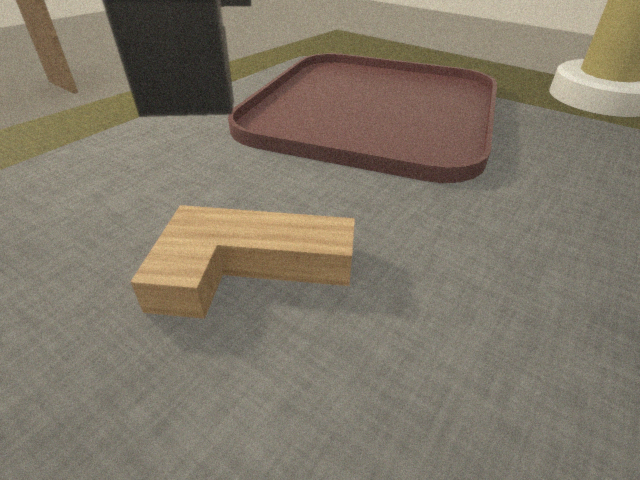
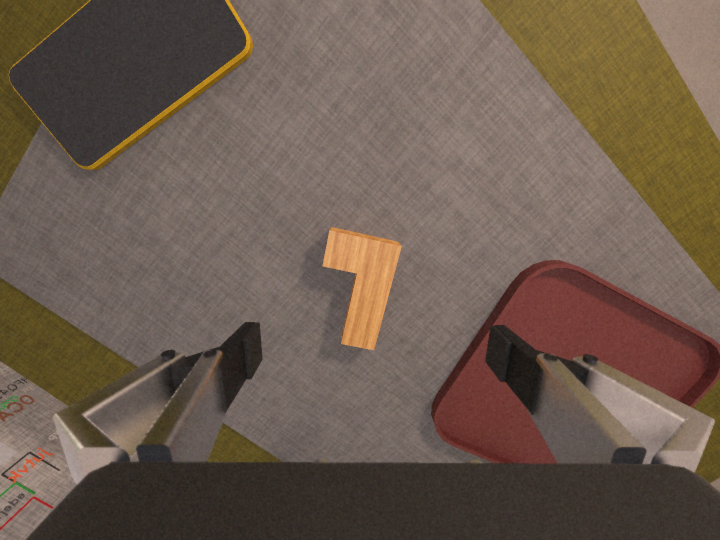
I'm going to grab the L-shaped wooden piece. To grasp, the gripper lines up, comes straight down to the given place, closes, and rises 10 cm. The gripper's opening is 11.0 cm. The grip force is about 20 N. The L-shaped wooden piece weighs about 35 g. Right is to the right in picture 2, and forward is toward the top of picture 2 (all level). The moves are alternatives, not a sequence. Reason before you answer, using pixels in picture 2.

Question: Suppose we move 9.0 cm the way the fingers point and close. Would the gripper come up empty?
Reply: Open fingertips: [297, 283] and [437, 285]
Their height above the table: 1.1 cm
Way in: clear.
The fingers overlap it by 0.8 cm from their tips.
Width at the pads: 3.0 cm
Once gripped, the pads press on it about 5° from head-on.
Weight: about 35 g
Center of mass: [363, 283], 0.6 cm horizontally from the middle of where it's gripped
The pads can hold that.
Answer: No.

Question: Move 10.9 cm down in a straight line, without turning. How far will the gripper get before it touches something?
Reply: Path of the gripper's tip: [375, 342] to [367, 276]
Height above the table: 10.1 cm to -0.8 cm
After 10.2 cm, a finger hits the table at [433, 291].
Answer: About 10.2 cm
